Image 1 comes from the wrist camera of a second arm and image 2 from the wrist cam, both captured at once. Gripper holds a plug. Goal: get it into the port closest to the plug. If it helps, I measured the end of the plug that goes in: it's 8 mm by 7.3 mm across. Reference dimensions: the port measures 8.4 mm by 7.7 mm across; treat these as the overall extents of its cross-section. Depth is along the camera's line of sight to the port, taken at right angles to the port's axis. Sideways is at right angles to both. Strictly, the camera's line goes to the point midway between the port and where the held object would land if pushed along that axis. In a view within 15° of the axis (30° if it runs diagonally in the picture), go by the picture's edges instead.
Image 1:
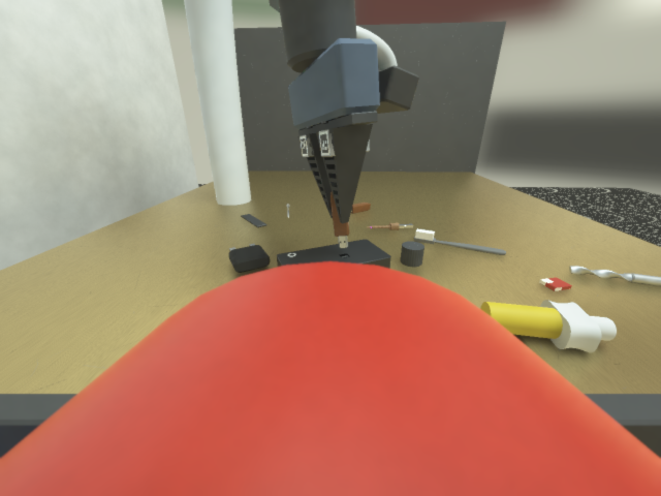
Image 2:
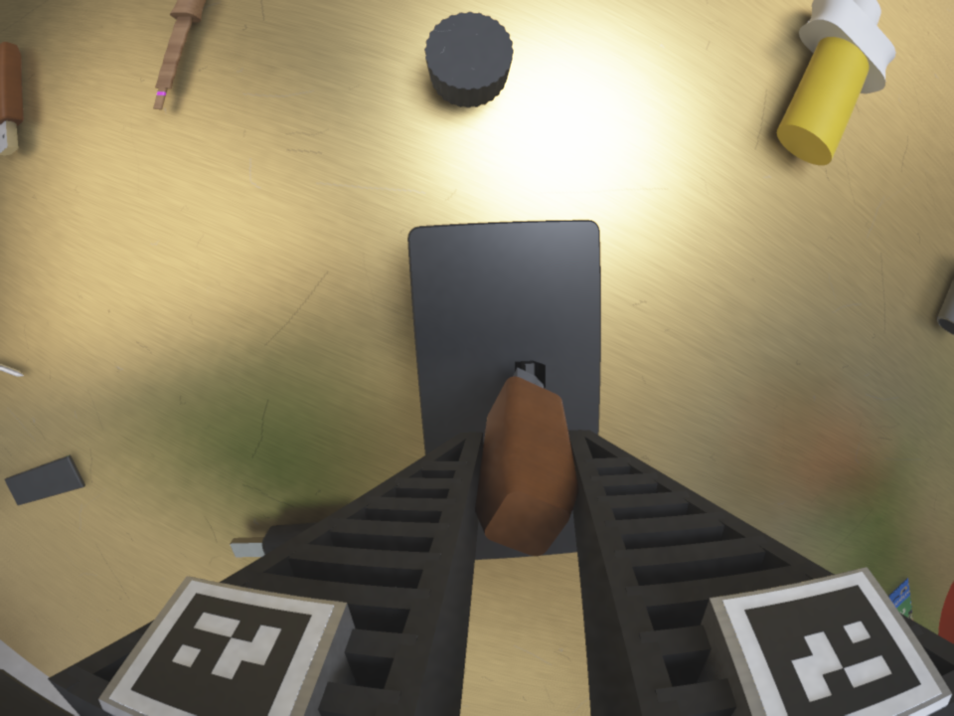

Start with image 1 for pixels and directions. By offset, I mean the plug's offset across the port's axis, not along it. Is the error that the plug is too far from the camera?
Yes

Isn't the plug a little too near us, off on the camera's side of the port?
No

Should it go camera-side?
Yes.

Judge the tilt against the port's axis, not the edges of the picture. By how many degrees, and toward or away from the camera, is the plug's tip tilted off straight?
3 degrees, toward the camera.

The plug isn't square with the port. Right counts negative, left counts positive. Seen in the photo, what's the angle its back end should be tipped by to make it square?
-6°

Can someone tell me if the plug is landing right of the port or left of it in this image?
It's landing left of it.

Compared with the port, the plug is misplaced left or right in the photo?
Left

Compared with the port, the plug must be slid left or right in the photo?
Right

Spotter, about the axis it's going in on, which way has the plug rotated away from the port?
Clockwise

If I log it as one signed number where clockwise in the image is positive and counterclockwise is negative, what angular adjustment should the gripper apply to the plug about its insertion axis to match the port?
-28°

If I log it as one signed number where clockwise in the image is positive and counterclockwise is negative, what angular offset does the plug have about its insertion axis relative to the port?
28°
